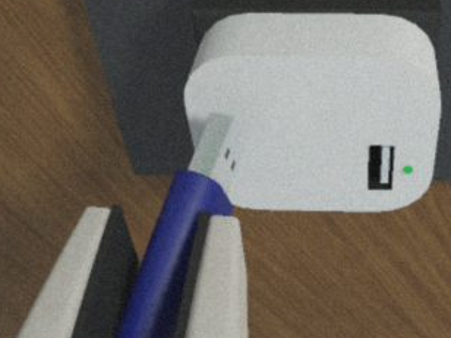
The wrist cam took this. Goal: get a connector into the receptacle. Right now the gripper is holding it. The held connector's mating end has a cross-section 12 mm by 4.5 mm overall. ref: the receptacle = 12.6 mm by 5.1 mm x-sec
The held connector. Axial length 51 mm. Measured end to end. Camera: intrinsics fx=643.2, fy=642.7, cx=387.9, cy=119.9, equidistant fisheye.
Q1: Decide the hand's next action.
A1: Swing the connector's back end 12 degrees to the right and 25 degrees nearer to the camera, pivoting on its leading end. Turn it 2 degrees anticlockwise, as seen from its back end. Move the connector 29 mm to the right and 10 mm further from the camera. Then slide it straight in.
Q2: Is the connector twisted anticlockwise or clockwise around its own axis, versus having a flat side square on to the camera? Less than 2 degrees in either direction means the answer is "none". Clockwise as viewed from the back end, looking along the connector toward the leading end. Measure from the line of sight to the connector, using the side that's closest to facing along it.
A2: Anticlockwise
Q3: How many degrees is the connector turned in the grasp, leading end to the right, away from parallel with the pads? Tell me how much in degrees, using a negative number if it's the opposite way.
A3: 14
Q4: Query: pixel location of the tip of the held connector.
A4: (229, 128)
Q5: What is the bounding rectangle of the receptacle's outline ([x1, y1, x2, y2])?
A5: [367, 145, 395, 190]
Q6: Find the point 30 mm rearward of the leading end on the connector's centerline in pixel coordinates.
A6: (170, 287)
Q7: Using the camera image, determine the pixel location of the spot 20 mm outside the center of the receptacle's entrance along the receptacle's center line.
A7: (382, 250)
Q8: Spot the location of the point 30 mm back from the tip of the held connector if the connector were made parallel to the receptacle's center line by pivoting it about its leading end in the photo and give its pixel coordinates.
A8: (199, 265)
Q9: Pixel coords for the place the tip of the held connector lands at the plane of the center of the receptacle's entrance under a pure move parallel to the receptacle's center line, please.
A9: (232, 114)
